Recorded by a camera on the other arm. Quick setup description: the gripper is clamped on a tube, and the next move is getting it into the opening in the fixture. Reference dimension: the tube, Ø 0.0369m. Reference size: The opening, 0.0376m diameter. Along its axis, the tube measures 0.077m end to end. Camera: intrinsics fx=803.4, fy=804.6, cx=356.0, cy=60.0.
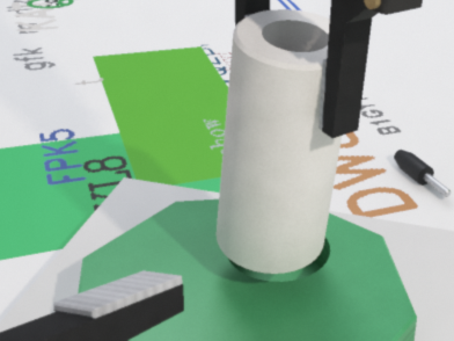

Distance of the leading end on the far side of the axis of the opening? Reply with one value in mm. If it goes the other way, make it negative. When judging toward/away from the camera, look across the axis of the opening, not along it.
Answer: -10.6

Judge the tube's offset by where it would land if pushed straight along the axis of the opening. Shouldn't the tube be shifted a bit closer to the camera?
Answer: No
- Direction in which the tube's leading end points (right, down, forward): [-0.15, 0.87, 0.48]
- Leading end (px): (270, 234)
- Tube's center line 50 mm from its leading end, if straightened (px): (275, 103)
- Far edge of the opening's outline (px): (279, 218)
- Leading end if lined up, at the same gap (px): (279, 216)
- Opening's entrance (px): (278, 247)
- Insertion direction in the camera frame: [-0.07, 0.92, 0.39]
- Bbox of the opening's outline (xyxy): [225, 218, 330, 281]
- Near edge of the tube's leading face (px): (268, 273)

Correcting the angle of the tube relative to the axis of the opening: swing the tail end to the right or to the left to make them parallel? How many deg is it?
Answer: Left, 4°

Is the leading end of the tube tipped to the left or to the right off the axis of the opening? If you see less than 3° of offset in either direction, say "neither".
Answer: Left
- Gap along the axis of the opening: 13.3 mm

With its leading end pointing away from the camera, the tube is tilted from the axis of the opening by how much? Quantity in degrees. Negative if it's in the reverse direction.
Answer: 6

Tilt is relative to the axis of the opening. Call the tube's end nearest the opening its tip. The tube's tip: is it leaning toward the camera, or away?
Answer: away
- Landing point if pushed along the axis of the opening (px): (269, 266)
